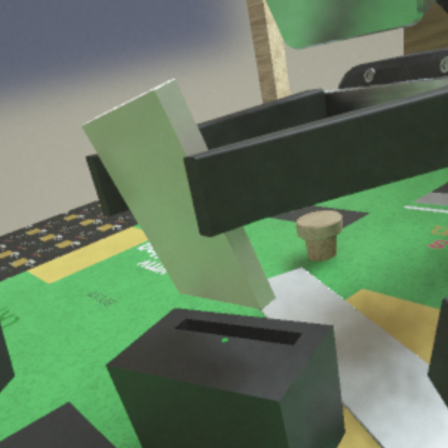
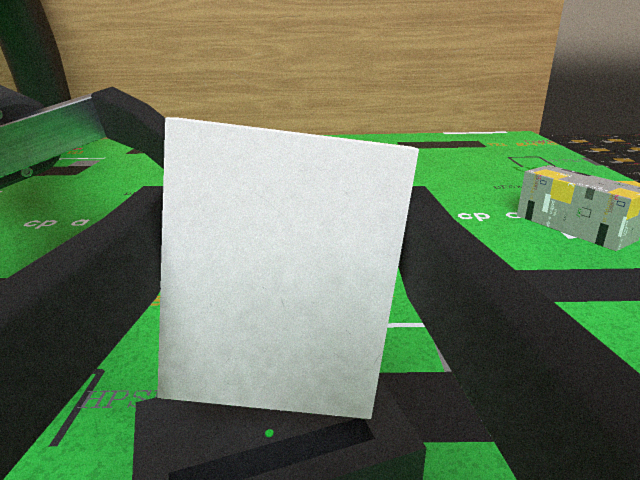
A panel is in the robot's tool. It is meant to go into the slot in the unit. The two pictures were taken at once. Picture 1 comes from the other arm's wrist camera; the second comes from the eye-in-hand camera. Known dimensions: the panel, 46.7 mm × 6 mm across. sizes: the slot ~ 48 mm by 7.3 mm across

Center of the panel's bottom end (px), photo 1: (222, 295)
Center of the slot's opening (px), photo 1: (234, 330)
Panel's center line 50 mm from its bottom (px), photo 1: (140, 140)
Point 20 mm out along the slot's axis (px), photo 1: (221, 277)
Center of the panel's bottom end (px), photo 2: (266, 400)
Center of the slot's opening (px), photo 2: (275, 455)
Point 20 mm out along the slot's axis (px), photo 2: (269, 390)
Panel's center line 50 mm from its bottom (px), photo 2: (289, 179)
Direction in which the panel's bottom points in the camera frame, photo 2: [-0.12, 0.96, 0.26]
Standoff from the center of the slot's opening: 14.9 mm
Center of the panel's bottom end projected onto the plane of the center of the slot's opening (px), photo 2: (271, 447)
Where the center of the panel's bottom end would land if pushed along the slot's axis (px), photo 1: (232, 334)
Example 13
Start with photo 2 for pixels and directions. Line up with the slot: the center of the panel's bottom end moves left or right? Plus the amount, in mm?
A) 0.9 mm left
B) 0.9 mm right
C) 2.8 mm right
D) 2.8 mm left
B
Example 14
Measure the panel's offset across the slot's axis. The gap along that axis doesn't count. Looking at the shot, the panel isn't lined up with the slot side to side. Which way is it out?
Left
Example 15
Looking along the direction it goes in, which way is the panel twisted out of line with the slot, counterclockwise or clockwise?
It's twisted 19° clockwise out of line.
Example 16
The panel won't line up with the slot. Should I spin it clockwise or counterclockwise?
Spin it 19° counterclockwise.
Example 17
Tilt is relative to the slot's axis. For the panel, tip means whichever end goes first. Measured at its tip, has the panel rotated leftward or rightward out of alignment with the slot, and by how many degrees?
Leftward, 10°
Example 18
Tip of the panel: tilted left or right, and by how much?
Left by 10°
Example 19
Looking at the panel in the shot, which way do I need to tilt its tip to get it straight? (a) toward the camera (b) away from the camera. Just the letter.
b
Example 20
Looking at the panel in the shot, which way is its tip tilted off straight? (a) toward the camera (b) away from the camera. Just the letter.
a
